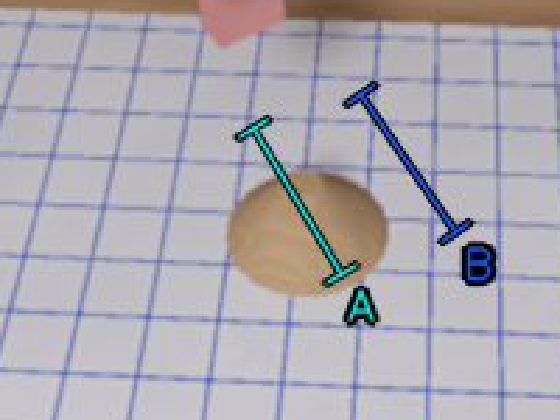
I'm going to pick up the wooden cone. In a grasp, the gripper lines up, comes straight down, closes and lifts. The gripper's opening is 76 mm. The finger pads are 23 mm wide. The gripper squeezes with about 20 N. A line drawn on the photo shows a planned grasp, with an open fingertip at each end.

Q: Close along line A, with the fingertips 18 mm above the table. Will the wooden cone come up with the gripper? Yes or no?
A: No
